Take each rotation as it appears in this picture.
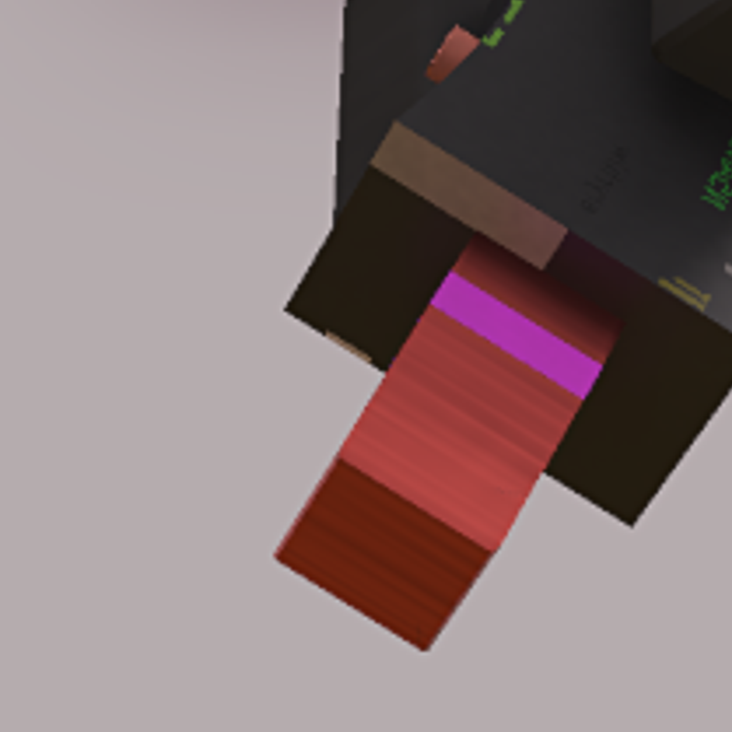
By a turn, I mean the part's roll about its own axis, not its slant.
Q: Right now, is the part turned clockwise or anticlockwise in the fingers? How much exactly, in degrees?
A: 19° anticlockwise

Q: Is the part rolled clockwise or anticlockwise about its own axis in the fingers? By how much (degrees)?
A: 19° anticlockwise
